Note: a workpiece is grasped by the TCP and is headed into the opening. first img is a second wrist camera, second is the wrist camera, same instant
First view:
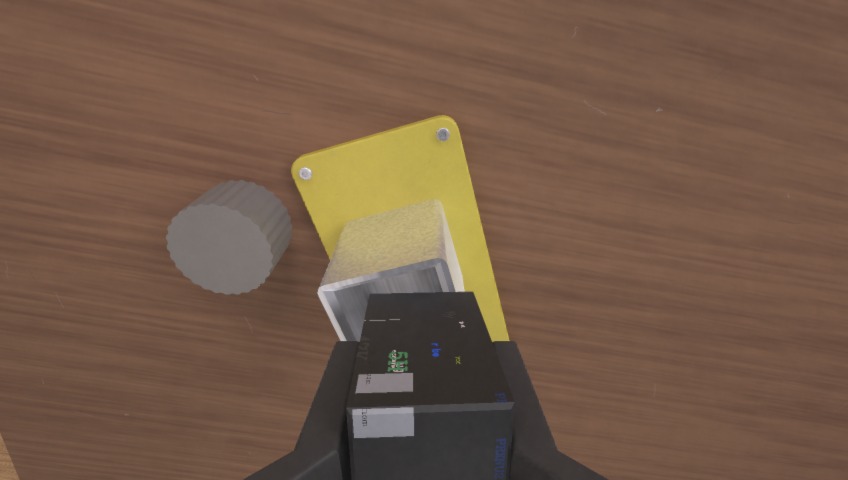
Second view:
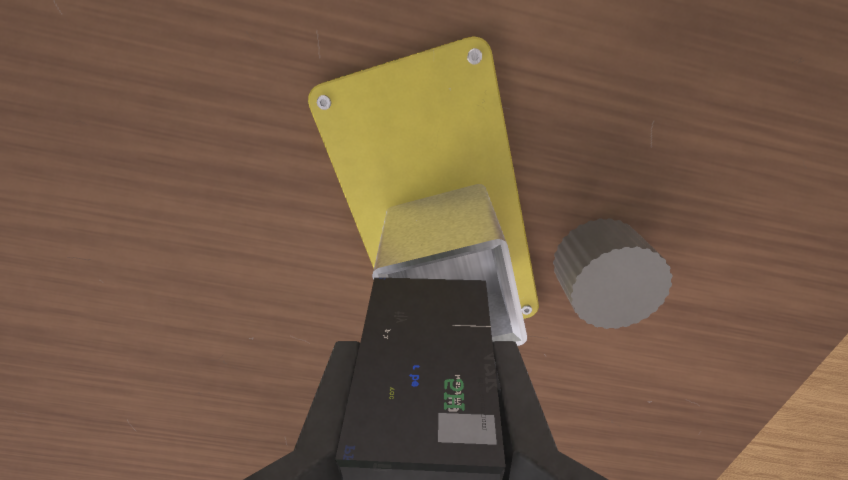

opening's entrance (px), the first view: (399, 324)
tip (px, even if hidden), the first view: (421, 336)
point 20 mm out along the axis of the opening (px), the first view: (394, 375)
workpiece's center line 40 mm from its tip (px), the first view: (429, 444)
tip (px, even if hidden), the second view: (429, 314)
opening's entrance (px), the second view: (453, 308)
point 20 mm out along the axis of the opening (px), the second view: (458, 358)
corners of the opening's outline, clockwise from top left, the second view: (386, 278), (494, 252), (514, 336), (417, 357)
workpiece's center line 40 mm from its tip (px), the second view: (422, 464)
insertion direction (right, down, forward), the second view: [0.00, -0.47, 0.88]
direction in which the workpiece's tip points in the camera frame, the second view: [0.05, -0.61, 0.79]
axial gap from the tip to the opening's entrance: 4.1 mm
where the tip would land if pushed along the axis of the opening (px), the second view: (429, 305)
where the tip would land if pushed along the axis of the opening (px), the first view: (422, 327)
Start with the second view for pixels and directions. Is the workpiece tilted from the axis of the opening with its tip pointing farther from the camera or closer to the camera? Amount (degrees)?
closer, 10 degrees
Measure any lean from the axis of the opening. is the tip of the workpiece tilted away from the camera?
no
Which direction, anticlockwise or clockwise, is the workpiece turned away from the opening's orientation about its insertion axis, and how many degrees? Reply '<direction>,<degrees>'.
clockwise,16
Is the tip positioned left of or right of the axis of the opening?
left
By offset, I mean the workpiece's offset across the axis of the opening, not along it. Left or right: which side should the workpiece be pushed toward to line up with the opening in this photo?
right
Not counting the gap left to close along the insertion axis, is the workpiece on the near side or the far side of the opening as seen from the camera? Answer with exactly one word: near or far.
near
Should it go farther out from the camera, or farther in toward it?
Farther out from the camera, 1.6 mm.
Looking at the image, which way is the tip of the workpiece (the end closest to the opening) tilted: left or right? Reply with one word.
right
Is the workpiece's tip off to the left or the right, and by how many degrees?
The right, 3°
